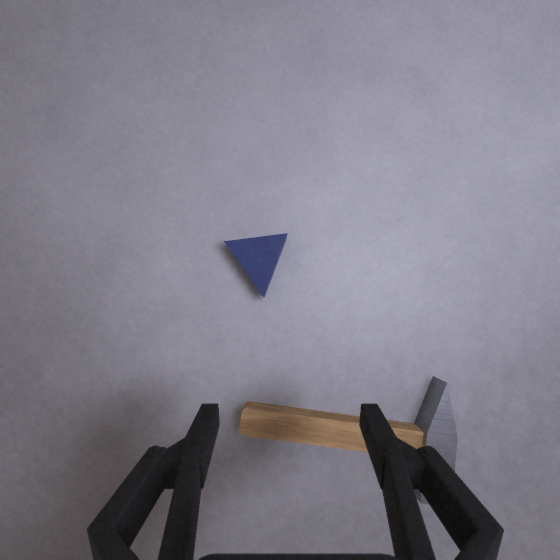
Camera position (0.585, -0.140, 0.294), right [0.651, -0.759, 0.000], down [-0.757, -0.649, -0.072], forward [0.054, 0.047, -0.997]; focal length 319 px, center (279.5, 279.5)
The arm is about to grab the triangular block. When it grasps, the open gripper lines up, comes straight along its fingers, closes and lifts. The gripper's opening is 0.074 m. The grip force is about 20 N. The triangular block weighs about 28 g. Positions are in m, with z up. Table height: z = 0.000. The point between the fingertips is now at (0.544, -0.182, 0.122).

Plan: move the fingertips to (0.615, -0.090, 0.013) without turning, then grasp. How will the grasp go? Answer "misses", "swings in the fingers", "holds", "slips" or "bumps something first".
holds

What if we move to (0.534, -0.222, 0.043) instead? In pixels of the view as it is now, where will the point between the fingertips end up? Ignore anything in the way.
(318, 423)

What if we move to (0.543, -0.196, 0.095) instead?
(304, 415)
